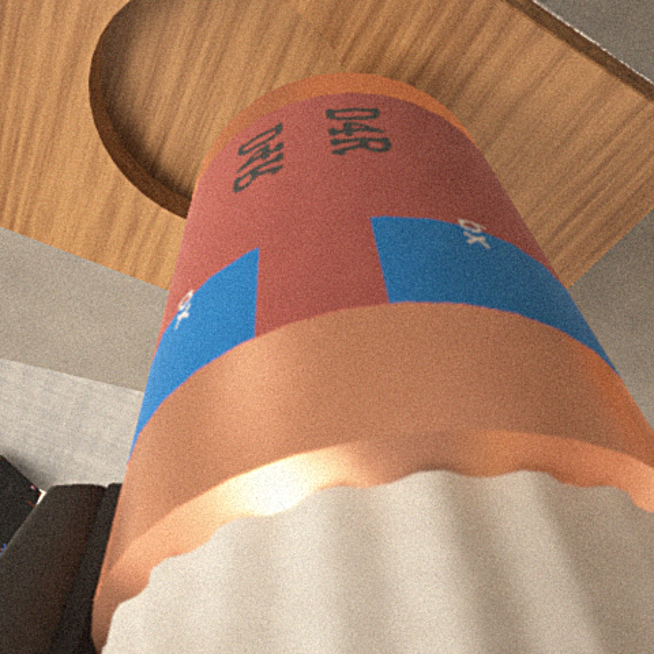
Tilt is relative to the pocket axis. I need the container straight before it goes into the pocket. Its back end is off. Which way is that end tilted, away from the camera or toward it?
Toward the camera.

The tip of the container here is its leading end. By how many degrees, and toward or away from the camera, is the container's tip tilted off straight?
6.7 degrees, away from the camera.

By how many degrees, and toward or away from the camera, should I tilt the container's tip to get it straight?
6.7 degrees, toward the camera.

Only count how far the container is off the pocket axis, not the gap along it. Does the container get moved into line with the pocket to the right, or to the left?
left

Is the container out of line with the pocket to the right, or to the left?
right

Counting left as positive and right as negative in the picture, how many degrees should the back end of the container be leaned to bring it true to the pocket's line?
3.5°

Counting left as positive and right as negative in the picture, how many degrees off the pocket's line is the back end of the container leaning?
-3.5°
